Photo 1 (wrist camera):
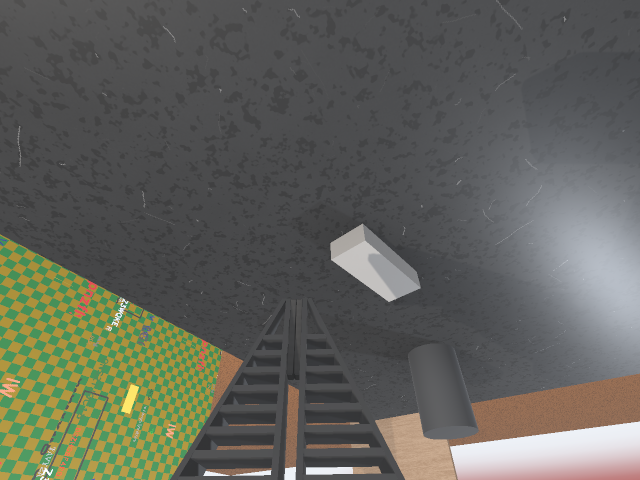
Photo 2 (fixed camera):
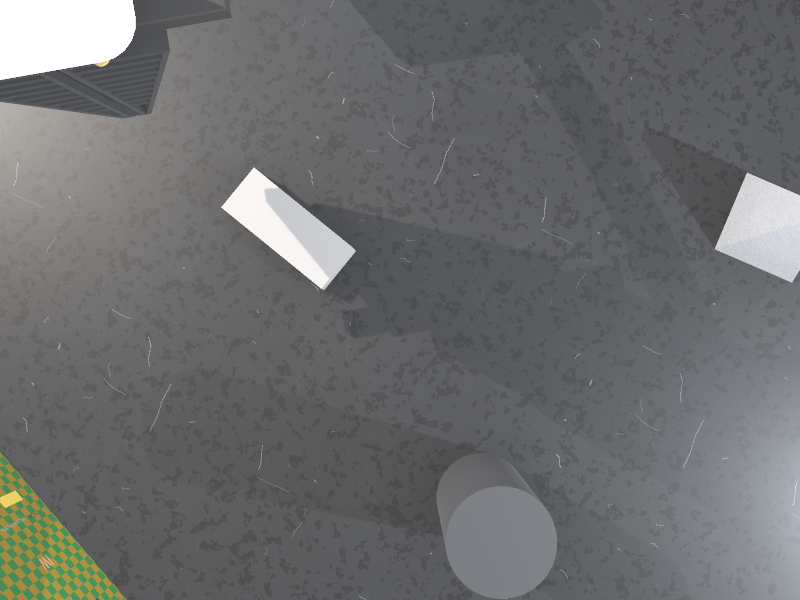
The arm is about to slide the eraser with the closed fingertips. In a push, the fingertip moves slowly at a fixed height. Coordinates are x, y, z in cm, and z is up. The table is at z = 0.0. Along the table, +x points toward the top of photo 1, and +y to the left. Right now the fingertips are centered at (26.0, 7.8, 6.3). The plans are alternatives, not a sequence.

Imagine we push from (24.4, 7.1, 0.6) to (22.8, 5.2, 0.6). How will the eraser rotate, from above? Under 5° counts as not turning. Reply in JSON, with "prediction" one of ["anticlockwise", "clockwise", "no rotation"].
{"prediction": "no rotation"}

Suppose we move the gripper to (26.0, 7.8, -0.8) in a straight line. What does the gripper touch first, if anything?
The table

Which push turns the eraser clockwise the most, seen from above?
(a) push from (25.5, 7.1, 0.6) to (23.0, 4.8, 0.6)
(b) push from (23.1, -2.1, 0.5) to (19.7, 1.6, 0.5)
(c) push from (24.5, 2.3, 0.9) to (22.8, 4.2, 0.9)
(b)

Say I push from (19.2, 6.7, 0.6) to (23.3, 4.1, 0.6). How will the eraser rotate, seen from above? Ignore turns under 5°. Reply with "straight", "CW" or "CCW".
CW

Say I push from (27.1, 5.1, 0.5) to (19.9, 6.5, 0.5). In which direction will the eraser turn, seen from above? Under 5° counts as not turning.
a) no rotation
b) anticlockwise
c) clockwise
b

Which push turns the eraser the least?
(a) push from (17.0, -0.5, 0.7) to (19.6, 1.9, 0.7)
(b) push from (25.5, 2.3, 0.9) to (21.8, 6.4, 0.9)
(a)
